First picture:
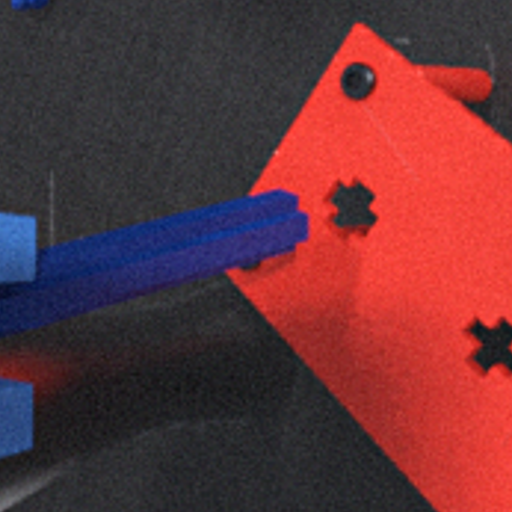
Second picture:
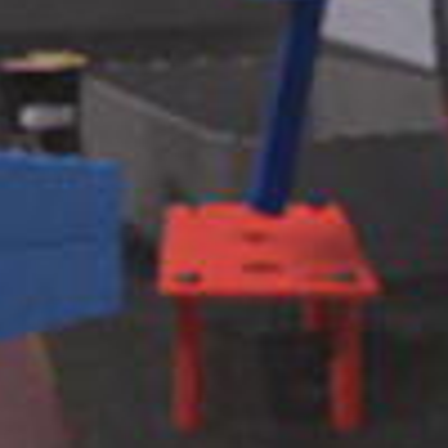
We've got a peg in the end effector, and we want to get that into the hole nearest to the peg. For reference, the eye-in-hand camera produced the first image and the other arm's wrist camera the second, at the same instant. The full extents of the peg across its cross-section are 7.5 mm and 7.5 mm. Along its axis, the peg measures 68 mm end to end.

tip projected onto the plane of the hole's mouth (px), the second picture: [266, 268]
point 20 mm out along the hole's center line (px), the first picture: [253, 217]
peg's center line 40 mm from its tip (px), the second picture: [304, 21]
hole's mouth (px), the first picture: [349, 209]
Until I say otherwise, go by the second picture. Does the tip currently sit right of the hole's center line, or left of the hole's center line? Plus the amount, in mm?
right, 1.3 mm
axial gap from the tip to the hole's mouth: 11.2 mm
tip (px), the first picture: [289, 218]
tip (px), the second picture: [266, 214]
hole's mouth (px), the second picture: [260, 268]
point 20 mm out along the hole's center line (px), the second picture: [259, 171]
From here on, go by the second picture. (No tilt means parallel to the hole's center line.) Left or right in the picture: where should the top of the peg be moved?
Left
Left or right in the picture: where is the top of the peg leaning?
Right
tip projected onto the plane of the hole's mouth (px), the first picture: [341, 214]
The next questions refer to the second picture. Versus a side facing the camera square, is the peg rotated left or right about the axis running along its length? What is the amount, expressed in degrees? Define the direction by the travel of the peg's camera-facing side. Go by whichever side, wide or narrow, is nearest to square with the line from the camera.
Hard to tell from this view: probably between 13° left and 44° right. I'd look again from closer, or from another side.
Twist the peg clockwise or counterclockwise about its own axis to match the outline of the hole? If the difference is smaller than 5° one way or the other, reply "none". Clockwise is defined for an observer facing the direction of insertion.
clockwise
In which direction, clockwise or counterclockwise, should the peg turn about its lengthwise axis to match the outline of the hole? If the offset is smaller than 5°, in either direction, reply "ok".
clockwise
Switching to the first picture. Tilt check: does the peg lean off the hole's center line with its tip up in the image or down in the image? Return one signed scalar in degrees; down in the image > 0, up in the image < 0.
-8
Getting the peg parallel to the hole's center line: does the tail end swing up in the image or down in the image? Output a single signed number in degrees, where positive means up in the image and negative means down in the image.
8
